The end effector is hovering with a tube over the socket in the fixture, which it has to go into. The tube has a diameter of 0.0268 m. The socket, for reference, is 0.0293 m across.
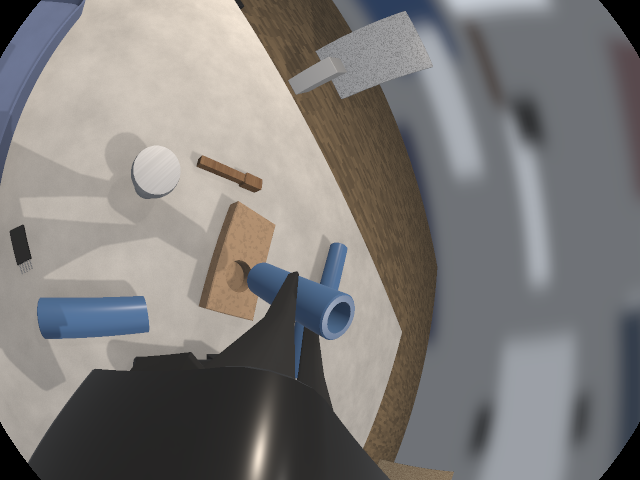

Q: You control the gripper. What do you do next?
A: Tilt the tube's tail end 14 deg up in the image and 10 deg away from the camera, pivoting on its leading end. Move the tube 2 mm up in the image. Then slide it straight in.
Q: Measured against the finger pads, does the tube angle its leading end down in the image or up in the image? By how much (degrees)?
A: up, 7 deg
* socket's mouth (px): (239, 276)
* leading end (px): (262, 279)
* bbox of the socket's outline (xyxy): [225, 260, 252, 292]
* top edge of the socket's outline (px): (239, 260)
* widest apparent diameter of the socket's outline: 32 px
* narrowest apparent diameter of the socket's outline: 26 px
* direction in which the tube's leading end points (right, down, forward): [-0.67, -0.12, 0.73]
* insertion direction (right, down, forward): [-0.80, 0.11, 0.59]
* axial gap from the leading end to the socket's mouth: 34 mm
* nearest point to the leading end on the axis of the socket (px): (262, 276)
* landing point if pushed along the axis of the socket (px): (239, 278)
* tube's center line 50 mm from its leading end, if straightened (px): (311, 279)
